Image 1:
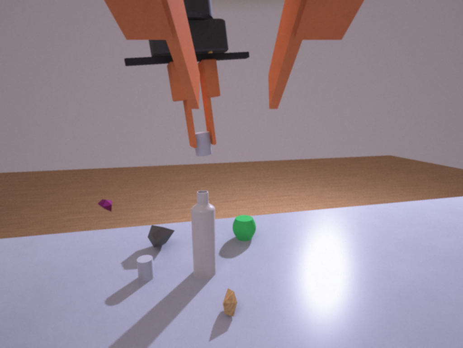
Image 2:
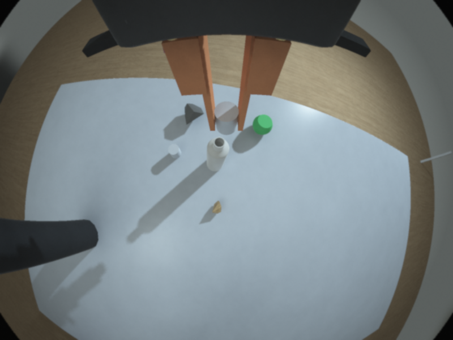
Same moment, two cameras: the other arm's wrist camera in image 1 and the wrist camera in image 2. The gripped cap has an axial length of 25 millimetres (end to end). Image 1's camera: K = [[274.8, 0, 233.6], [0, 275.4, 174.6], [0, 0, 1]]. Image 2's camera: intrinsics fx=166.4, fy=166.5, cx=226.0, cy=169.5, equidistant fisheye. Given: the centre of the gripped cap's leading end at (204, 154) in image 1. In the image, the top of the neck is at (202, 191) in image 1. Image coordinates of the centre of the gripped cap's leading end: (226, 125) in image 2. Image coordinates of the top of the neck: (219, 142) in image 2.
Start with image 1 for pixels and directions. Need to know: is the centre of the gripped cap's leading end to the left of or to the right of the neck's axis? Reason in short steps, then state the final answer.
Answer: Lower end at (204, 154), neck at (202, 191)
Gap along the axis ≈ 44.1 mm
Pushed straight on, it lands at (205, 191)
Its miss has a component of 2.6 px to the right
Scale that way ≈ 0.85 px/mm
Offset = 2.6 / 0.85 = 3.1 mm
Answer: right
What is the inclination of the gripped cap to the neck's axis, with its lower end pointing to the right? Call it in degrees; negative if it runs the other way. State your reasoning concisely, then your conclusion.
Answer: Lower end at (204, 154)
20 mm back along its center line: (201, 137)
If it were straight, that would be at (203, 137)
The difference has a component of 2.0 px to the left
At about 0.88 px/mm, that's 2.0 / 0.88 = 2.3 mm
Its back end leans asin(2.3 / 20) = 7° that way, so its lower end points to the right
Answer: +7
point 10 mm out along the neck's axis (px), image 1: (202, 183)
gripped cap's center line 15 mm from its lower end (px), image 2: (226, 117)
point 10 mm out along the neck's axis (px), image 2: (220, 139)
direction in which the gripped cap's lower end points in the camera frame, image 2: [0.00, 0.19, 0.98]
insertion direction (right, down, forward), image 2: [-0.12, 0.19, 0.98]
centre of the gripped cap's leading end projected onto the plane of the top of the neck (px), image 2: (222, 142)
